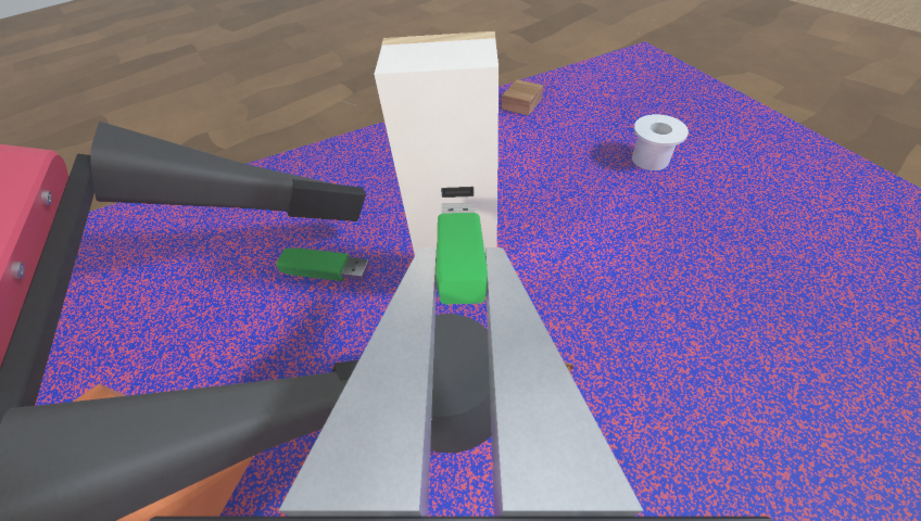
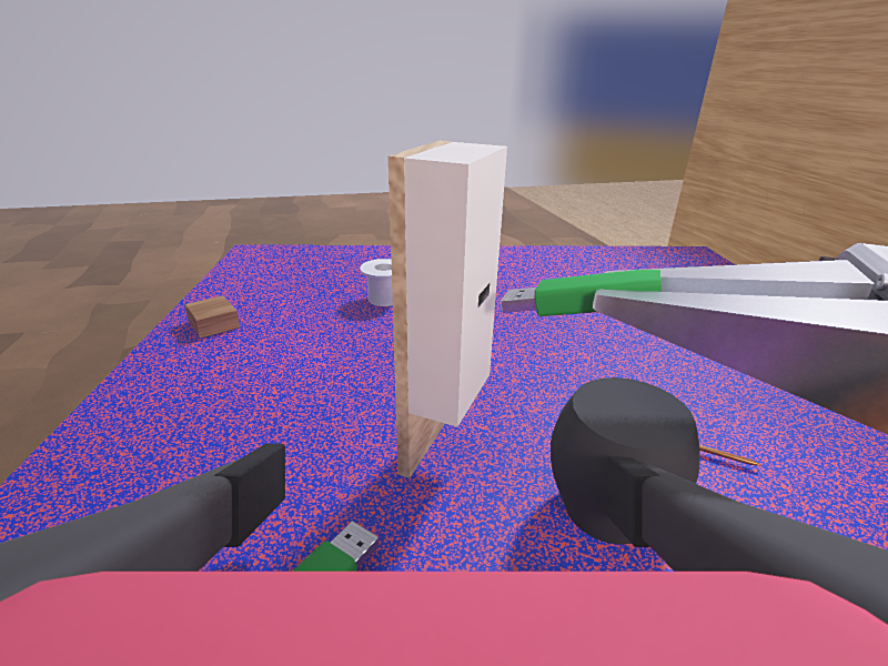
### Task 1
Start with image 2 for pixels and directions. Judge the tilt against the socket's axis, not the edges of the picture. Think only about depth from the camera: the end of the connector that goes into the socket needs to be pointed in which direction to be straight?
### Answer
Toward the camera
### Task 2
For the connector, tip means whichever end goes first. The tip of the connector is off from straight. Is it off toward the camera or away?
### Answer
away
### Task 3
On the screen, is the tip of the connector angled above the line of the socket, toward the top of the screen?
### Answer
No
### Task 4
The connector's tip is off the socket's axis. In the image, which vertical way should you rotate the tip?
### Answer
Up
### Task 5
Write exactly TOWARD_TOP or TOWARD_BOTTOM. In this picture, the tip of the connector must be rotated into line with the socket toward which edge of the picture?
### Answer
TOWARD_TOP
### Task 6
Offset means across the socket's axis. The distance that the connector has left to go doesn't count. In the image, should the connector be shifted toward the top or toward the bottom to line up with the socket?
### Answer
Toward the top
